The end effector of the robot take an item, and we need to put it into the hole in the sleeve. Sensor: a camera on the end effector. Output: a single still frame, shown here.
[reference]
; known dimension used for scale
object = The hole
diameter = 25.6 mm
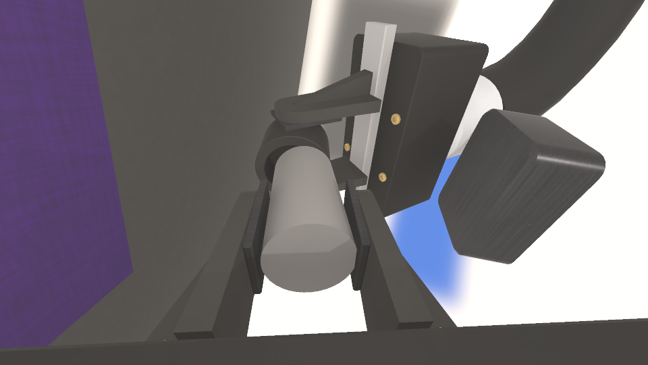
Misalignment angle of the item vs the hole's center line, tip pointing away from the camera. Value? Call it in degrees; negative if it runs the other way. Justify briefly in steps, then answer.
If it were straight, the item would be seen about 35° from end-on
It's seen about 28° from end-on
Its rear end leans 35 - 28 = 7° towards the camera, so its tip points away from the camera
=> 7
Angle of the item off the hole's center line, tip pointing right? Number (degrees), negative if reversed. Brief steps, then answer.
Tip at [303, 173]
30 mm back along its center line: [306, 215]
If it were straight, that would be at [300, 224]
The difference has a component of 5.0 px right
At about 2.99 px/mm, that's 5.0 / 2.99 = 1.7 mm
Its rear end leans asin(1.7 / 30) = 3° that way, so its tip points left
=> -3
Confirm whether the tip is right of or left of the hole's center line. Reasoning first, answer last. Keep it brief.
Tip at [303, 173], hole at [293, 170]
Gap along the axis ≈ 2.0 mm
Pushed straight in, it lands at [303, 170]
Its miss has a component of 10.5 px right
Scale that way ≈ 2.26 px/mm
Offset = 10.5 / 2.26 = 4.6 mm
=> Right
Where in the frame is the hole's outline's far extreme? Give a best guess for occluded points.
[291, 192]
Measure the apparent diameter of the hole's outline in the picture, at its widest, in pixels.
58 px
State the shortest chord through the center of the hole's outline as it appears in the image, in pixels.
47 px
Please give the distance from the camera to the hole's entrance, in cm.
10.7 cm
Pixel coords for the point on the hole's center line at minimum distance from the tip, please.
[293, 173]
